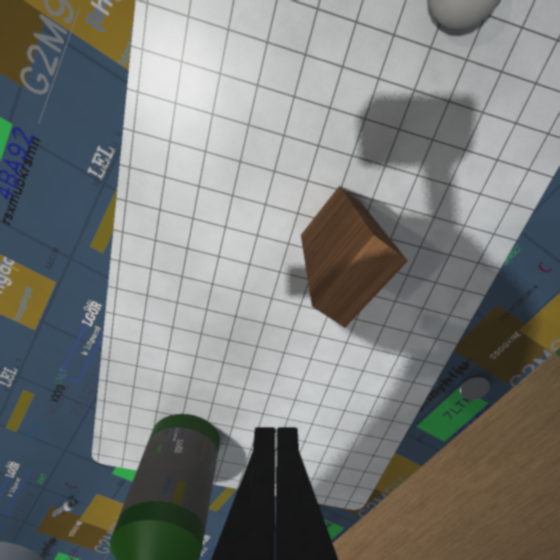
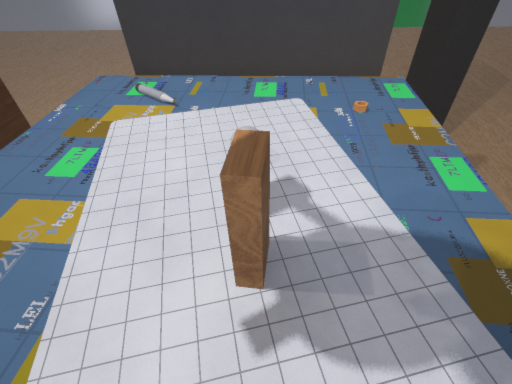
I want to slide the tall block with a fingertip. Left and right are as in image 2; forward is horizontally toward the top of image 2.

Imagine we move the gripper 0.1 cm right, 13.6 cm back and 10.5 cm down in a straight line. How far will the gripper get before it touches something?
All the way
